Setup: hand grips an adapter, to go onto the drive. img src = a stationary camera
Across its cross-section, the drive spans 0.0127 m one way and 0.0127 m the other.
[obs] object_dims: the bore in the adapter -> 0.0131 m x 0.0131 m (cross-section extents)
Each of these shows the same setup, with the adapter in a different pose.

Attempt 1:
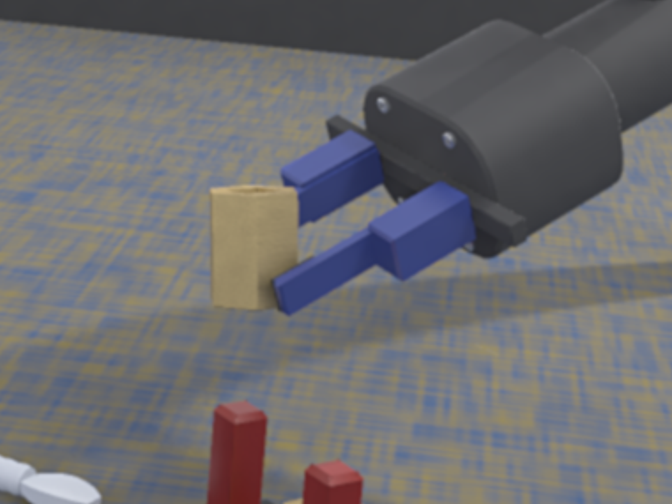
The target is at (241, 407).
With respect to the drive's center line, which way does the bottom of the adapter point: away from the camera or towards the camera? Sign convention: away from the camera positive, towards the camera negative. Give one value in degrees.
-8
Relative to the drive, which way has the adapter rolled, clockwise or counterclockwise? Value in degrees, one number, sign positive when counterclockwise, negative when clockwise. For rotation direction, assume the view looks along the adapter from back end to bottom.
1
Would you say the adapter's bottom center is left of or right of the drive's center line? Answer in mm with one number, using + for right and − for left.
1
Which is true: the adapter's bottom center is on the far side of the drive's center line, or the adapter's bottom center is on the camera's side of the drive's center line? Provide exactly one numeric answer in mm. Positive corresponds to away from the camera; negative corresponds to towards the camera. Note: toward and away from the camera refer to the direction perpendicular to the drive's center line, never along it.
7
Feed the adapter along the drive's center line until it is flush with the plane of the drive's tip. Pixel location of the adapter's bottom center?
(246, 400)
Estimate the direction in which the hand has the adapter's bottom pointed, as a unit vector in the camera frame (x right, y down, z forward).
[0.01, 1.00, 0.05]
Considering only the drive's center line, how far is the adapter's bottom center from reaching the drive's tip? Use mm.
32 mm

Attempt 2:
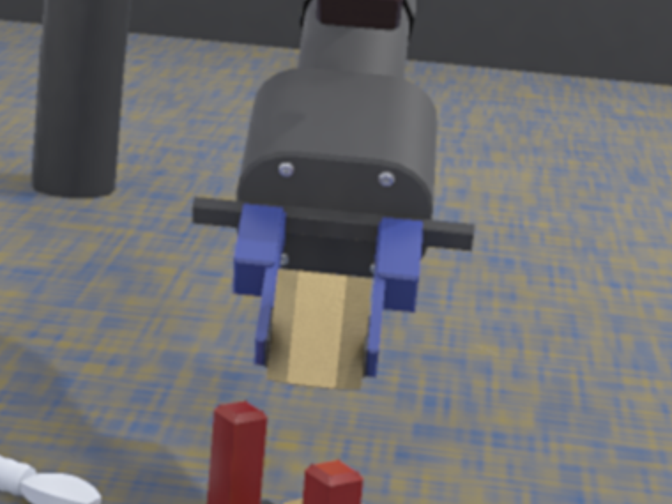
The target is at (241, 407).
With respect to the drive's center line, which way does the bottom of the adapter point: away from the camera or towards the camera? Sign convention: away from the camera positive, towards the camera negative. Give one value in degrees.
-18
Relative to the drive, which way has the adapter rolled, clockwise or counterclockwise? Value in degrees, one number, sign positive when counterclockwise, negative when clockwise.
20
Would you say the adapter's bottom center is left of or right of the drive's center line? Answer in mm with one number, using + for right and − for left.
22
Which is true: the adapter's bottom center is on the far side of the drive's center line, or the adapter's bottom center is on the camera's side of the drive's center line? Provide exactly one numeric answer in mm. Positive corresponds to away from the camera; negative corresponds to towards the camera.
14
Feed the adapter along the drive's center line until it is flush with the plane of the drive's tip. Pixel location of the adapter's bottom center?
(312, 397)
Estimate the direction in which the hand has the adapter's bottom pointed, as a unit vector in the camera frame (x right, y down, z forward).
[-0.11, 0.99, -0.11]
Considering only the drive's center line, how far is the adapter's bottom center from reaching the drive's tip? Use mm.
4 mm

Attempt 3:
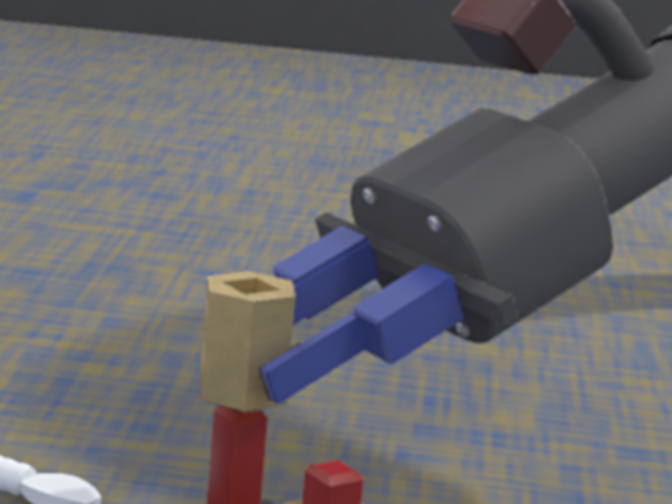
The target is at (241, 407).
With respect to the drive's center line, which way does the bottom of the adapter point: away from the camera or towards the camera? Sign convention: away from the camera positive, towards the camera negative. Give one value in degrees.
0
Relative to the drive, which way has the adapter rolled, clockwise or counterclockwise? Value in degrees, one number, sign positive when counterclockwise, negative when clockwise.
0
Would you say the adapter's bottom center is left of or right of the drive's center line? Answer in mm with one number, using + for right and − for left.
0
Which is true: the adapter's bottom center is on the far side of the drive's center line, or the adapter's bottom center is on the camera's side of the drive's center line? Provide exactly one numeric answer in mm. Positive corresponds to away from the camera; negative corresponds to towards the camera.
0
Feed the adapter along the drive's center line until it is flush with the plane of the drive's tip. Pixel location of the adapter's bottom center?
(241, 407)
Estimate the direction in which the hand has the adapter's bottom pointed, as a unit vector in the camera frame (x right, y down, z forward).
[-0.07, 0.98, 0.19]
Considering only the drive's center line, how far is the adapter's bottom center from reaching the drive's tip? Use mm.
4 mm

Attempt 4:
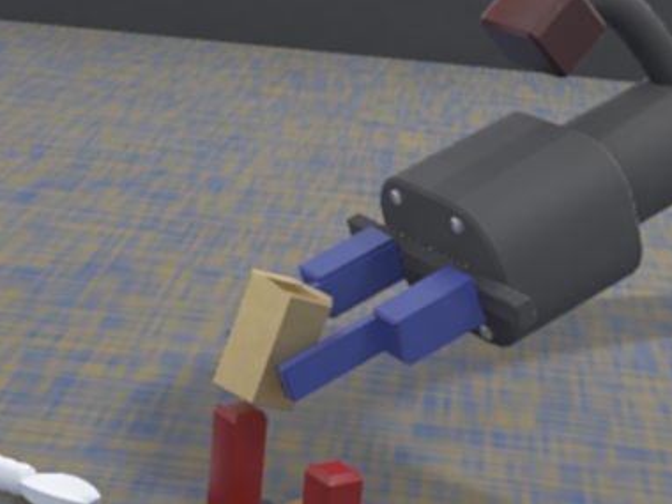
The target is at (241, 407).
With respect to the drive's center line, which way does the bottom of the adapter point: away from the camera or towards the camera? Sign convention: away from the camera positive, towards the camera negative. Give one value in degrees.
-6
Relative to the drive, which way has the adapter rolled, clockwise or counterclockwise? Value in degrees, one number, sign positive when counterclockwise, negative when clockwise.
-7
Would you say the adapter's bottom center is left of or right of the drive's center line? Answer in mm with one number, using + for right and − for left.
3
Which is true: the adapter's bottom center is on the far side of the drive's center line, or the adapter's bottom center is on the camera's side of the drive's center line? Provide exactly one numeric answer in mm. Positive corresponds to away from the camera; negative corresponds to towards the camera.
2
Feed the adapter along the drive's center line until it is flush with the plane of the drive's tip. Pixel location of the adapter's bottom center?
(252, 405)
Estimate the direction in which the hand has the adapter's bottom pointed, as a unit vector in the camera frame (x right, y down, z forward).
[-0.34, 0.94, 0.09]
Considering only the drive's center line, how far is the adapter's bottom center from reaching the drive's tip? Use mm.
5 mm

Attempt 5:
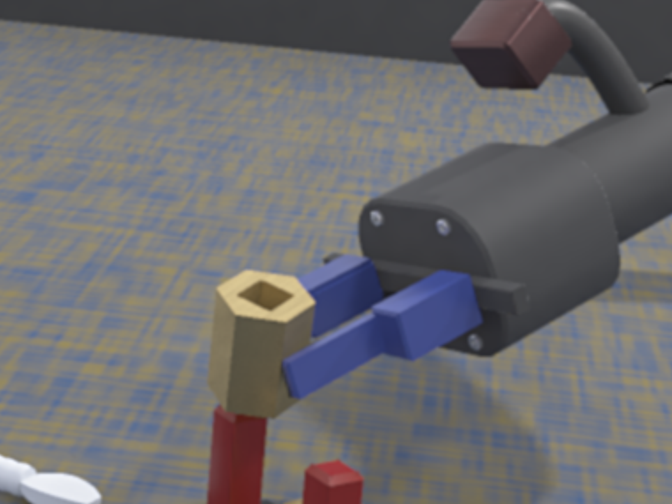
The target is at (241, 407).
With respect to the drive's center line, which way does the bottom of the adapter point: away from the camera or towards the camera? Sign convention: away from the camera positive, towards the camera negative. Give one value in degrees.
14
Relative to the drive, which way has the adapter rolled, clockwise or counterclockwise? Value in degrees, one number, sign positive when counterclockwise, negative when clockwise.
21
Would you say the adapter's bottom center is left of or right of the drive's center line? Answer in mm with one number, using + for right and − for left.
4
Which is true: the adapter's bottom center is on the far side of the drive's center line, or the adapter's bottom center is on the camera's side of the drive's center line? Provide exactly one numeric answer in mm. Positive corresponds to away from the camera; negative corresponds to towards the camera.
-1
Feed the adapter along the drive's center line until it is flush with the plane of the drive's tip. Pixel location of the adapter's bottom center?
(253, 409)
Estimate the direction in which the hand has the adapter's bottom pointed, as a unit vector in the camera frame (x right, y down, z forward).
[-0.09, 0.90, 0.42]
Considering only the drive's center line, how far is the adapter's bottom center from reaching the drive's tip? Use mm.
6 mm

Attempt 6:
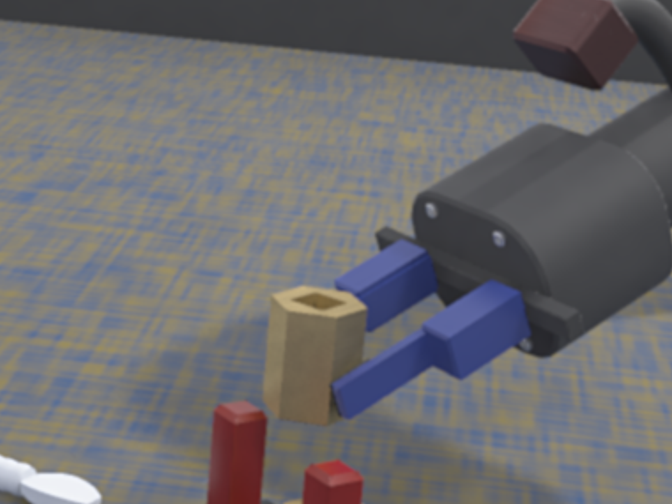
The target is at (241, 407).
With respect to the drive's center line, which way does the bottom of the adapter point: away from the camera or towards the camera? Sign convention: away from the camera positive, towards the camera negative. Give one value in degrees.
0
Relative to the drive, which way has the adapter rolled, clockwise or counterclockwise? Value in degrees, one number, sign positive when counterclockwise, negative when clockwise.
16
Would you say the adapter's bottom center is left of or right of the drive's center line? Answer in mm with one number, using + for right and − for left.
21
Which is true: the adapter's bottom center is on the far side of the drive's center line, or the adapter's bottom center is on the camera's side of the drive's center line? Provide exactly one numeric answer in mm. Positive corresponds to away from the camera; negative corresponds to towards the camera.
4
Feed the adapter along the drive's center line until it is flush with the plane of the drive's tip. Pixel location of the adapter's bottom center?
(309, 409)
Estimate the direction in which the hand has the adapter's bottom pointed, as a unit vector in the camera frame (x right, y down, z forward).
[-0.07, 0.98, 0.19]
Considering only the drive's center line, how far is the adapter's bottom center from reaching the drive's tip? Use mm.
0 mm

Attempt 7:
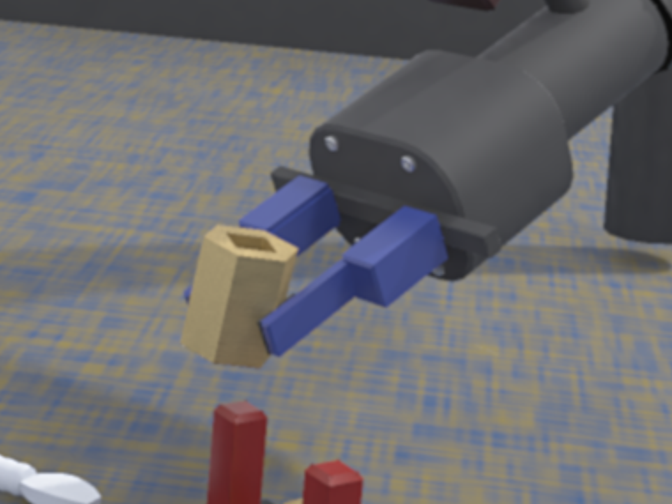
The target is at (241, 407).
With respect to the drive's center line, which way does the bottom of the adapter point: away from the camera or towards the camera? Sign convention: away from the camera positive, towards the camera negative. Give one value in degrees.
2
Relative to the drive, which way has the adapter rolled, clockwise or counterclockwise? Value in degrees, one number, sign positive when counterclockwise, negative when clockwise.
-18
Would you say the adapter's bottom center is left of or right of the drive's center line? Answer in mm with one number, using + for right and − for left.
-6
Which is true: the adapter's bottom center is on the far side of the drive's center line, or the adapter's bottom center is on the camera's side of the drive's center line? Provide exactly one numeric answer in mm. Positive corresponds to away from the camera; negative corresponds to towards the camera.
-4
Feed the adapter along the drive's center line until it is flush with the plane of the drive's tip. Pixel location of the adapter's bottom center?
(221, 410)
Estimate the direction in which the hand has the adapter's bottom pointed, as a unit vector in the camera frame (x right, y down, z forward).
[-0.21, 0.95, 0.22]
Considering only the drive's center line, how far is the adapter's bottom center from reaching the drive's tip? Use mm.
20 mm

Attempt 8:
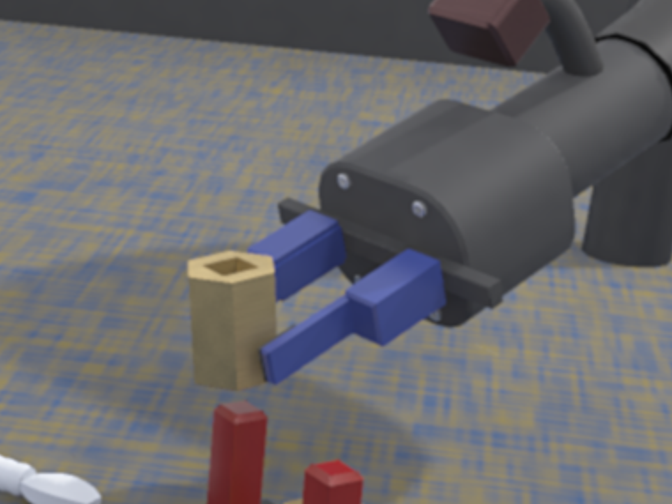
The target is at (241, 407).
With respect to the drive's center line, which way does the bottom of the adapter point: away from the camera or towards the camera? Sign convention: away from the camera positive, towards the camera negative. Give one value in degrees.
2
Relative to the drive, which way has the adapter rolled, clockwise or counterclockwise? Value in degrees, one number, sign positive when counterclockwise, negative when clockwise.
0
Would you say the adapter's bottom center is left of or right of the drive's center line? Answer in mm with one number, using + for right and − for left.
-3
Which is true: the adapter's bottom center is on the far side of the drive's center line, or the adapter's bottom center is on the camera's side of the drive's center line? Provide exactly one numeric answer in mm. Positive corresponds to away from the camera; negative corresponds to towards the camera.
4
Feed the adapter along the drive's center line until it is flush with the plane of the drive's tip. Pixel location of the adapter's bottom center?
(233, 402)
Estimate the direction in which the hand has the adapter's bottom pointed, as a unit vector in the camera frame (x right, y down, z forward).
[0.05, 0.97, 0.23]
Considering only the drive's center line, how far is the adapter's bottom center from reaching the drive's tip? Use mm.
9 mm
